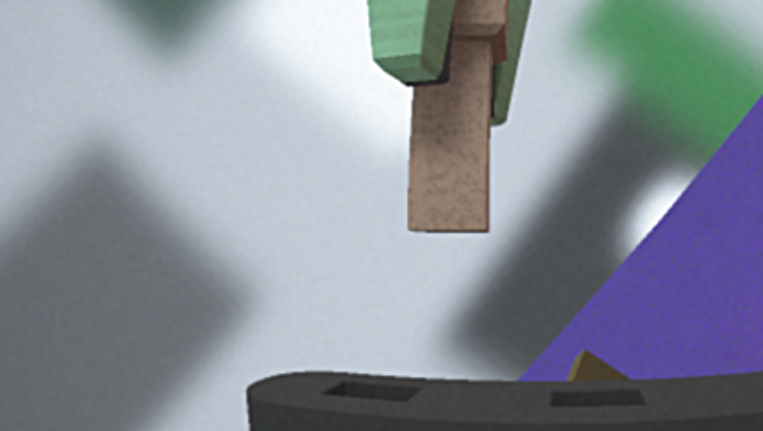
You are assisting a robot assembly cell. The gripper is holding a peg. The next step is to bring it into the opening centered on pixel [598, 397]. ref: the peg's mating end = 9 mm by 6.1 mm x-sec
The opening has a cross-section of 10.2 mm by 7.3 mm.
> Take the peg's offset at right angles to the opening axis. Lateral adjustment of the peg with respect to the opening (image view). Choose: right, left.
Right
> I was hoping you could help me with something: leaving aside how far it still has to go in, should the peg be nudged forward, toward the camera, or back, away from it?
forward
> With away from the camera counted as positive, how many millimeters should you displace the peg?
-4.0 mm
